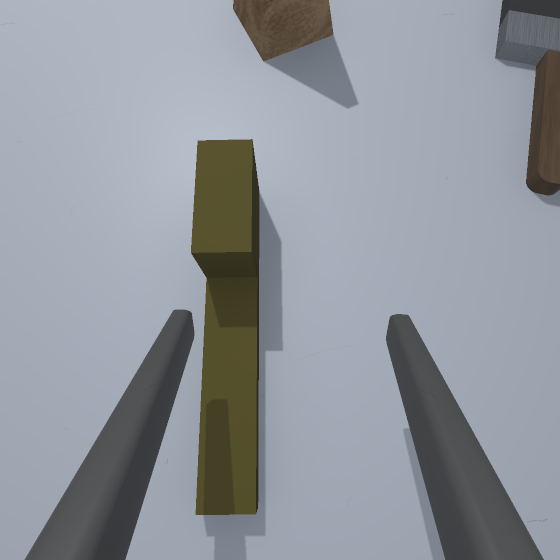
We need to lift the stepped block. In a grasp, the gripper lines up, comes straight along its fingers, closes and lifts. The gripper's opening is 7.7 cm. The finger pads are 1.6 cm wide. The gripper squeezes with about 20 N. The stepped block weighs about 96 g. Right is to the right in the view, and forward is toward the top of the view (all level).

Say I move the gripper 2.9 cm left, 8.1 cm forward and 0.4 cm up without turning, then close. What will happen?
The fingers miss it, and close on air.
